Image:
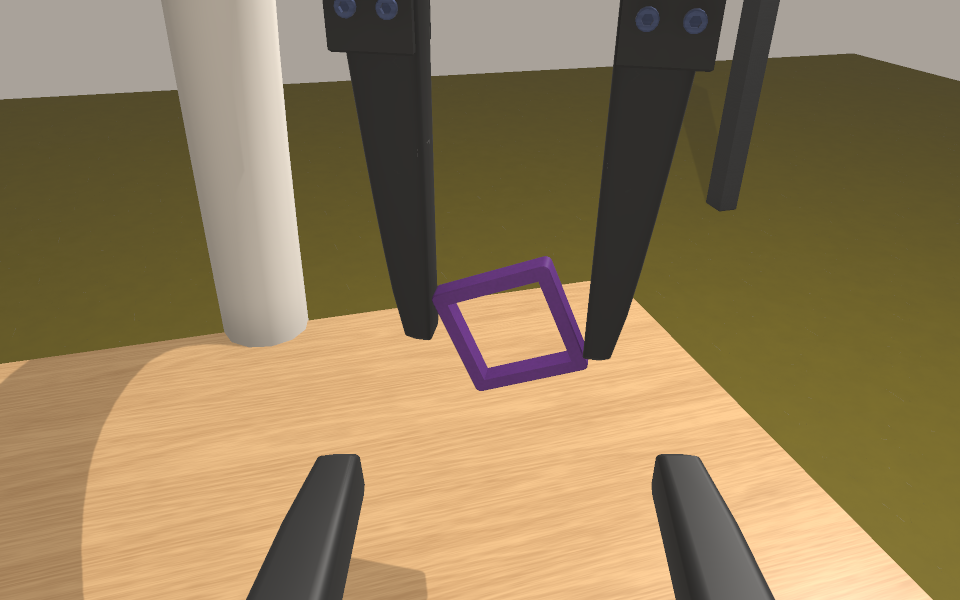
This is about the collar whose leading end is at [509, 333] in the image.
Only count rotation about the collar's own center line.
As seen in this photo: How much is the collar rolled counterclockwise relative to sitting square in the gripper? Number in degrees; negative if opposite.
23
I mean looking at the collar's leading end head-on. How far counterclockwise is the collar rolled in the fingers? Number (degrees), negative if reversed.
23
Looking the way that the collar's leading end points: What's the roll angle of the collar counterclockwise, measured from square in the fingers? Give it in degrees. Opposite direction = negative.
-23
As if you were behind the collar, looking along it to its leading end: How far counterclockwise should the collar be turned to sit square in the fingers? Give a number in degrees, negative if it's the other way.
23
